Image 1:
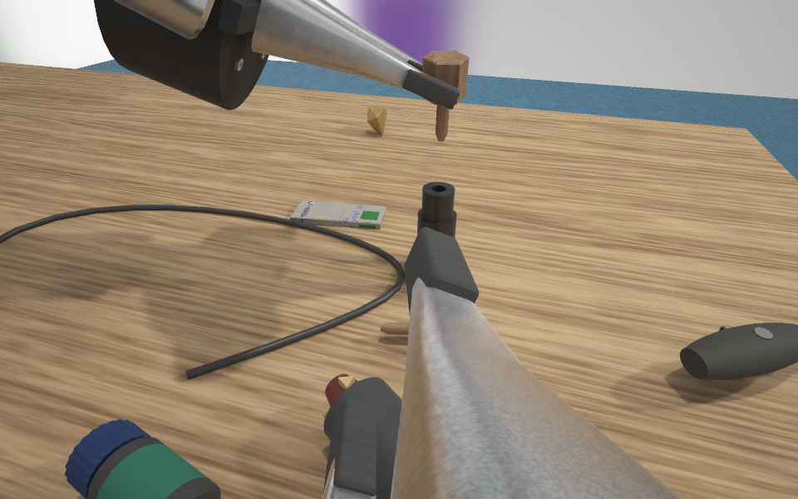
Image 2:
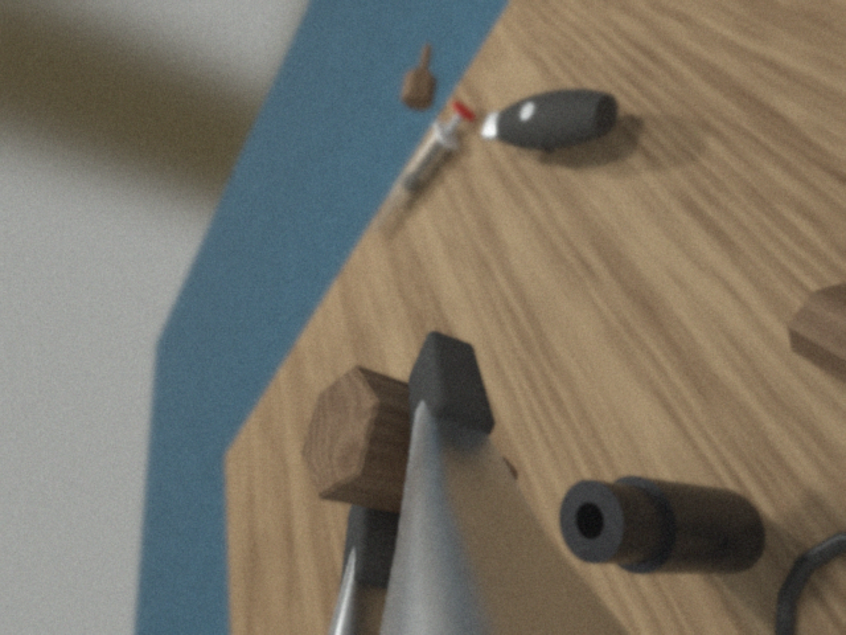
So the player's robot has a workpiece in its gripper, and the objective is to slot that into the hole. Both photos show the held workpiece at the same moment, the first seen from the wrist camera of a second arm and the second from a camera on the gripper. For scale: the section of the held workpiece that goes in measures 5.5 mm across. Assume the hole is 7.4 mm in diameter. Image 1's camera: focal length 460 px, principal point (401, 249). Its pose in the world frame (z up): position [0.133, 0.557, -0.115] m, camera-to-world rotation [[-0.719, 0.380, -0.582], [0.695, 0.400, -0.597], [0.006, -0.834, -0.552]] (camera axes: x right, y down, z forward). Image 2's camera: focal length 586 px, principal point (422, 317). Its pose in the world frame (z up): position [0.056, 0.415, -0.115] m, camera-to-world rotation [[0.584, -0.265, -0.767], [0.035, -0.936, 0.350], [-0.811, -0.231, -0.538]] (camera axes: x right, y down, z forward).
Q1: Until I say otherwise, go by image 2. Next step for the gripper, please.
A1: Tilt the workpiece's tail end 5° down in the image and 5° farther from the camera, pivoting on its leading end. Move the workpiece 7 mm down in the image and 7 mm farther from the camera. Then guide it straight in.
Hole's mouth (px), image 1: (438, 188)
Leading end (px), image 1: (441, 140)
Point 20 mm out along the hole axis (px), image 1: (440, 150)
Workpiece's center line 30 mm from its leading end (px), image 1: (445, 73)
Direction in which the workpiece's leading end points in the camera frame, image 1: [0.00, 0.76, 0.65]
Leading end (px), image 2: (511, 475)
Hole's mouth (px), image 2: (589, 520)
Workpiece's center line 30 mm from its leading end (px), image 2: (373, 439)
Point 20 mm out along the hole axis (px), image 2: (519, 515)
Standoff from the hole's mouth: 29 mm
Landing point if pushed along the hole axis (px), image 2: (616, 487)
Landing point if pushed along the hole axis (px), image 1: (437, 197)
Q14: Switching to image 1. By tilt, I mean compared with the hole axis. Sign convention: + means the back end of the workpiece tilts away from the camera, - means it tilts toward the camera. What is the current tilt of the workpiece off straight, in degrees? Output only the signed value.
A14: -7
